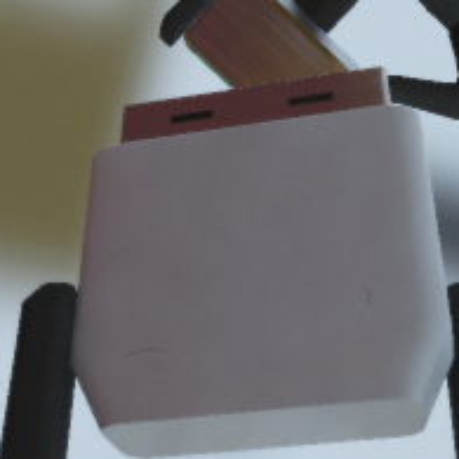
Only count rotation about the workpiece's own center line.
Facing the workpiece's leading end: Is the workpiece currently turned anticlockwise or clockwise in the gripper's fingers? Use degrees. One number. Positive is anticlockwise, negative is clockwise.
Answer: -11.8
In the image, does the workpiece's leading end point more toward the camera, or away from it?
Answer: Away
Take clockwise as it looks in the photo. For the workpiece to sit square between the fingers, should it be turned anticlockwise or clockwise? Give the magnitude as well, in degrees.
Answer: 11.8° clockwise
